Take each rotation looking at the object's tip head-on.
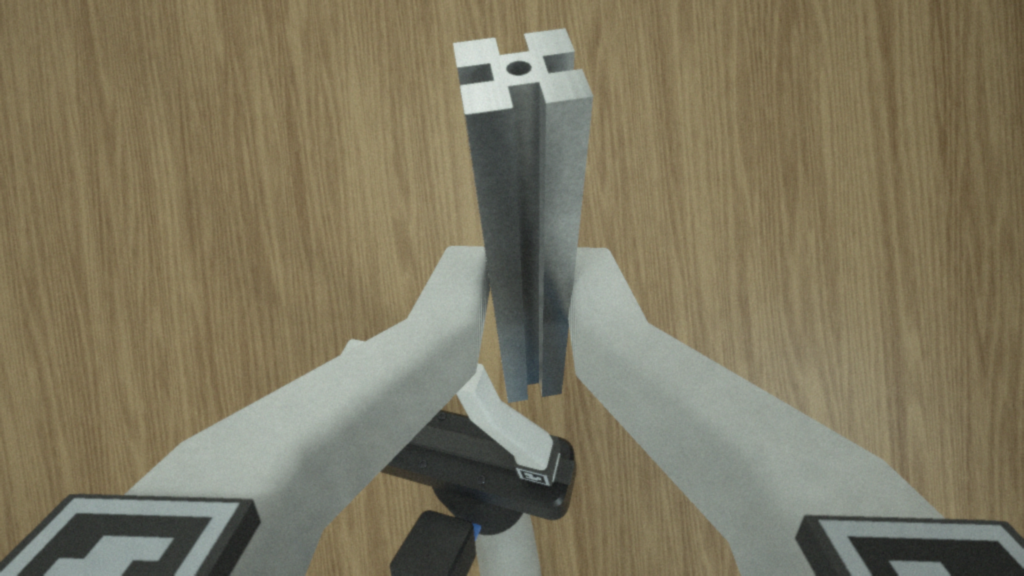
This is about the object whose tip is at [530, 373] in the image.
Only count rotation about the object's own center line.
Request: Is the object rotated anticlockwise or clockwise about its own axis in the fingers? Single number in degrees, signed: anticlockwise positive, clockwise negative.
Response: -11
